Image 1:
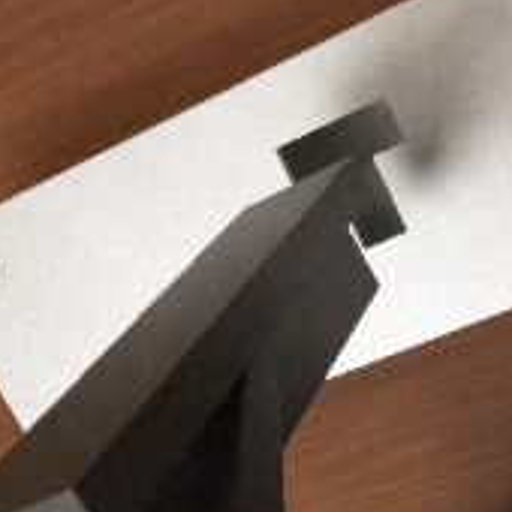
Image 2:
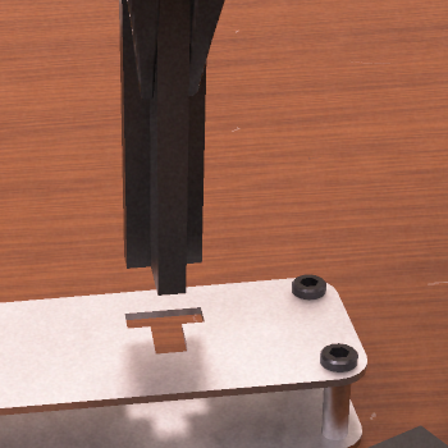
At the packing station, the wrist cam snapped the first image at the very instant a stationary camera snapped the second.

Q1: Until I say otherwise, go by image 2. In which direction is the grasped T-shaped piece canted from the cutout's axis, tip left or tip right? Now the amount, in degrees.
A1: 2° left

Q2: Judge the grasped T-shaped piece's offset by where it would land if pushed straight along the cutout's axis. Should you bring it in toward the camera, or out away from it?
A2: Out away from it

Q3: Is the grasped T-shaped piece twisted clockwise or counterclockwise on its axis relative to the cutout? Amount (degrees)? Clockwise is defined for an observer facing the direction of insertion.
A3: 1° counterclockwise

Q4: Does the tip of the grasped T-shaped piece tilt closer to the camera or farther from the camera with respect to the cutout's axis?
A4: Farther

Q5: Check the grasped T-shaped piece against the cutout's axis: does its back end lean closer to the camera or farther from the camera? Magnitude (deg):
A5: 3° closer
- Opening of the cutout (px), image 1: (357, 183)
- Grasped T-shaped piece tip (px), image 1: (330, 239)
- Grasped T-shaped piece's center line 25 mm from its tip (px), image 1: (262, 329)
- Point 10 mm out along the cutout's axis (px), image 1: (332, 206)
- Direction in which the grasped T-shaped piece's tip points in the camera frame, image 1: [0.19, -0.47, 0.86]
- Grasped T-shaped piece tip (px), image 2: (166, 273)
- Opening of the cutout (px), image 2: (167, 330)
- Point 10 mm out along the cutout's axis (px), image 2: (166, 286)
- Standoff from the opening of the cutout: 15 mm
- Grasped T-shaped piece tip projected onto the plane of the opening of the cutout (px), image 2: (168, 338)
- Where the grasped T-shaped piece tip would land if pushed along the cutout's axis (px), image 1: (366, 203)
